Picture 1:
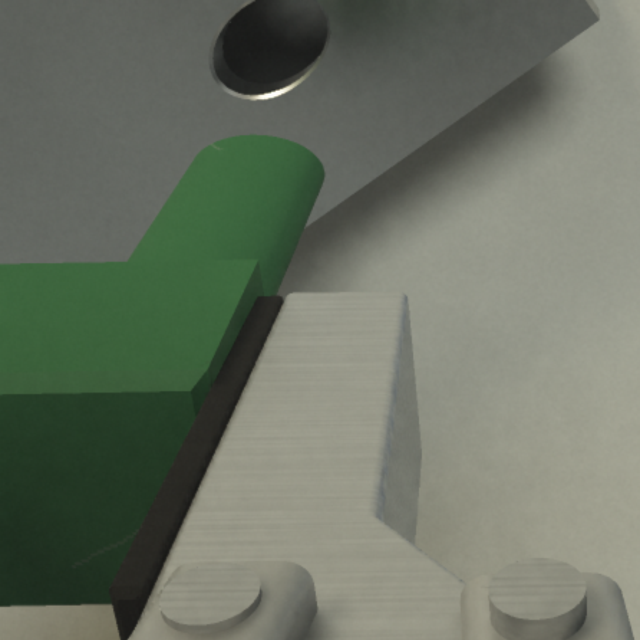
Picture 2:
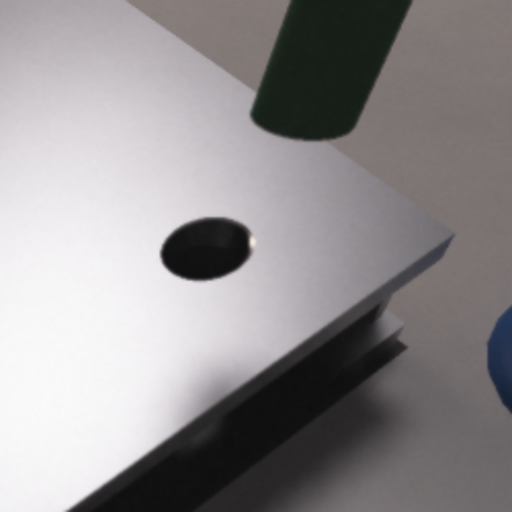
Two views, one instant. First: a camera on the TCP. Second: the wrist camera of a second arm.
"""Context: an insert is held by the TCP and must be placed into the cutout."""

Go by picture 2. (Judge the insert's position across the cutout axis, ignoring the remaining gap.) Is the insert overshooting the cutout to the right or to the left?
right

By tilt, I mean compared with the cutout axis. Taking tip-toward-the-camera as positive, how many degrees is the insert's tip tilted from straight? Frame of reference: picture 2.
-2 degrees

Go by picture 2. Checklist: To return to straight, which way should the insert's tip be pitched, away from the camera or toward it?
The tip should be pitched 2° toward the camera.

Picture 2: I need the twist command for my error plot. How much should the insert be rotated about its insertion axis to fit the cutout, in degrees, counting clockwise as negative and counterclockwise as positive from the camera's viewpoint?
34°

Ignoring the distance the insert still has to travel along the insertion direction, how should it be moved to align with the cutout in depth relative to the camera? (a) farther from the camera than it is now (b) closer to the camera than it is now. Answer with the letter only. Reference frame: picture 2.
a

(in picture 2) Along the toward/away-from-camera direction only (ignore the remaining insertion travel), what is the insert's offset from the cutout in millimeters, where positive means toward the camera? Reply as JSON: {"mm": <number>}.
{"mm": 3}

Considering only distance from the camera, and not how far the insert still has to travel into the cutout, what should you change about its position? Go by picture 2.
Move it farther from the camera
